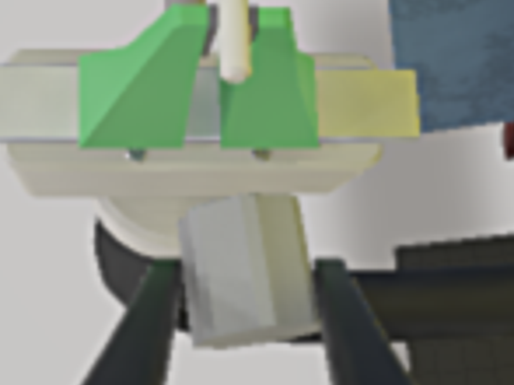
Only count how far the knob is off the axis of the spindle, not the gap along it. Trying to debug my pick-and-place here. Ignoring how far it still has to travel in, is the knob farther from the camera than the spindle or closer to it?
Closer
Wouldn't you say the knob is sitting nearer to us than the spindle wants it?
Yes
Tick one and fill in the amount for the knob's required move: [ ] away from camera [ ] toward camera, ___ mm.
Away from camera, 3.4 mm
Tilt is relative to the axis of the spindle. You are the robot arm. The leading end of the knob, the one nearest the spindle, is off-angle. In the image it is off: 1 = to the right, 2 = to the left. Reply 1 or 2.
2
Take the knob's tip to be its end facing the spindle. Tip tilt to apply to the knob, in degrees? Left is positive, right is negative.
-6.6°
